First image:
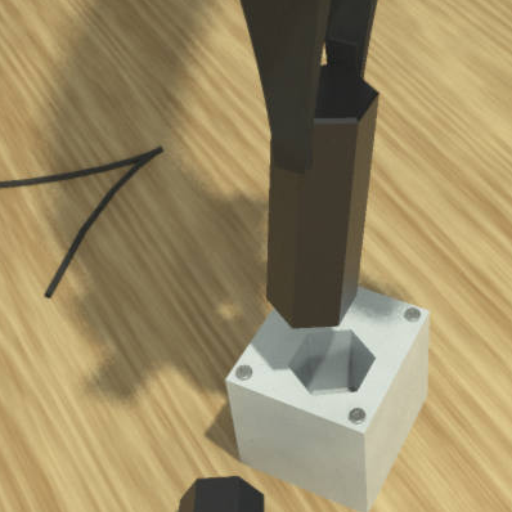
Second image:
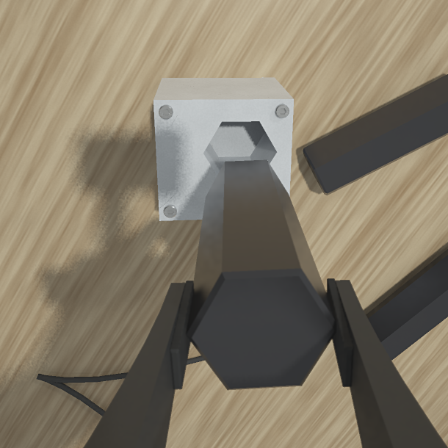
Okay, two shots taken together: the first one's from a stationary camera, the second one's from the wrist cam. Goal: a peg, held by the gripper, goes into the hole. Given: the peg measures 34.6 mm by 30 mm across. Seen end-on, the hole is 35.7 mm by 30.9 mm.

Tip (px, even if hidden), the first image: [311, 298]
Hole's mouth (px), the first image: [331, 361]
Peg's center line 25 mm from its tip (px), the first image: [314, 253]
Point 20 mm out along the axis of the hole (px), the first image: [329, 330]
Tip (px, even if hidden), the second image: [247, 194]
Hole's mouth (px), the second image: [240, 152]
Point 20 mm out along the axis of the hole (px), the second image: [244, 166]
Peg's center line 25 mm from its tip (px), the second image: [249, 215]
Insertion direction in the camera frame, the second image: [-0.10, -0.33, 0.94]
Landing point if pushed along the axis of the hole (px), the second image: [240, 166]
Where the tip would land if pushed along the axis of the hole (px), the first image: [316, 355]
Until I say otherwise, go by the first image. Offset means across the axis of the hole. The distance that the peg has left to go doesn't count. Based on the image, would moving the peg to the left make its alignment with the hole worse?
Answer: Yes
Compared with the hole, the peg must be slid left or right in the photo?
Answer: Right
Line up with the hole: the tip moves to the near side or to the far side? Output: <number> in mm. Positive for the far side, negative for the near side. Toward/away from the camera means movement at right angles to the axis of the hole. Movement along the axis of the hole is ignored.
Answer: -4
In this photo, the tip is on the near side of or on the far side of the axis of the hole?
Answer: Far side
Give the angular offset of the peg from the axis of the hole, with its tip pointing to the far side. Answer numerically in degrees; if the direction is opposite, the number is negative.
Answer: -1
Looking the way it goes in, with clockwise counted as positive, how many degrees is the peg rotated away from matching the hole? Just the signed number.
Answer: -2
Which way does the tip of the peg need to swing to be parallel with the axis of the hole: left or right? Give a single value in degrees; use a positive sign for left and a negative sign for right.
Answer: -6
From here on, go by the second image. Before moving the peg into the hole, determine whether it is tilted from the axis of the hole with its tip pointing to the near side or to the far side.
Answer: Far side
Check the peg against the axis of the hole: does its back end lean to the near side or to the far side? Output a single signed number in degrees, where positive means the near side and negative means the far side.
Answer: 5
